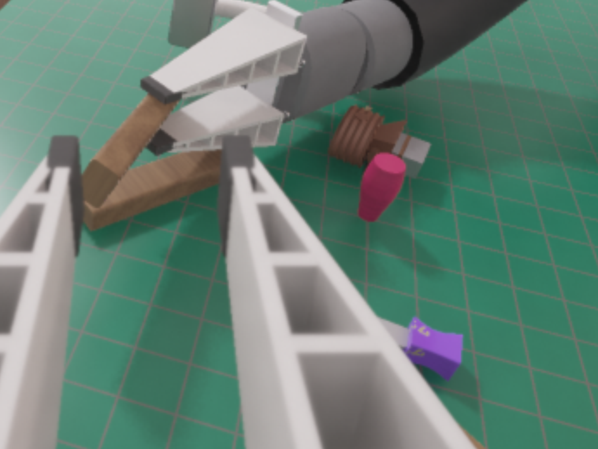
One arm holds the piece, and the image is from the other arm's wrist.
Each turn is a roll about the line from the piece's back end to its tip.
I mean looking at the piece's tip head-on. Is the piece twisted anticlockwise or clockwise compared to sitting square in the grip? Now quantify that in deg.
clockwise, 21.2°
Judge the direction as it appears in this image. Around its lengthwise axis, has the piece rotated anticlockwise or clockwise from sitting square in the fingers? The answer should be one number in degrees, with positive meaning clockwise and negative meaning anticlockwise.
21.2
